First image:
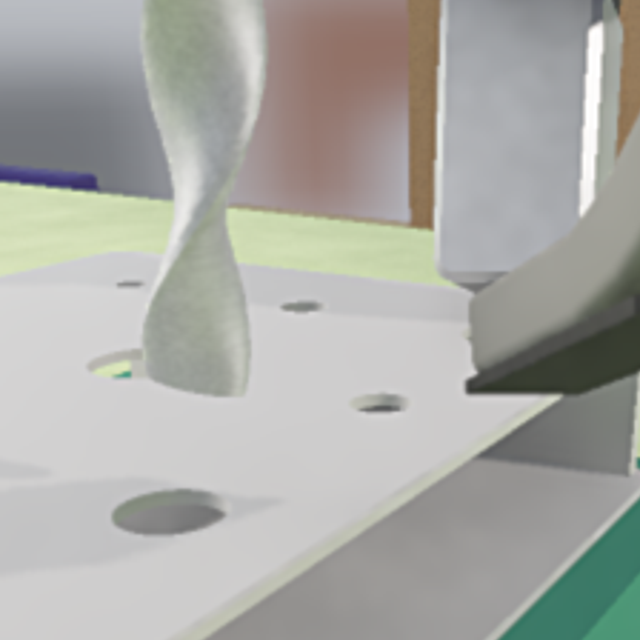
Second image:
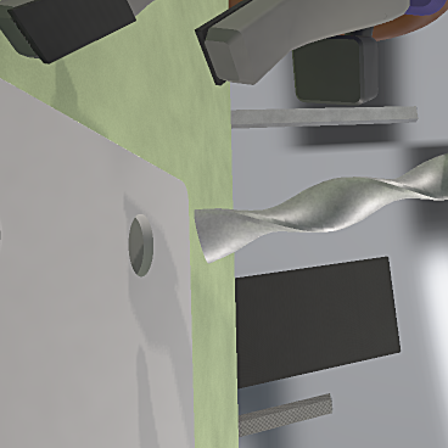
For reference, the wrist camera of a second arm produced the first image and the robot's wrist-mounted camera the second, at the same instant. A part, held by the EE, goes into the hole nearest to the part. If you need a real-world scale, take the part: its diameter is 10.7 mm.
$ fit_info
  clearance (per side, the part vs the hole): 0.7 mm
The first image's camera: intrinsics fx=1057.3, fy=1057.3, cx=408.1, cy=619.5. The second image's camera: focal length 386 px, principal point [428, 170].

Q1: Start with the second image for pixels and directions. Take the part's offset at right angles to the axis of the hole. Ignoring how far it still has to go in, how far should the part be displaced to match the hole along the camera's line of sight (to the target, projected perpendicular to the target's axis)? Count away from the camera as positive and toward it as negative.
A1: +6 mm
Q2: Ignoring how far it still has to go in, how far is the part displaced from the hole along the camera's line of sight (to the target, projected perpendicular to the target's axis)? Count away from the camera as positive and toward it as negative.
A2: -6 mm
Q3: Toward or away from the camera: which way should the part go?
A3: Away from the camera
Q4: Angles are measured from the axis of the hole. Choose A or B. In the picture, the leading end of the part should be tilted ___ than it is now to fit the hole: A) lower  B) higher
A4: B
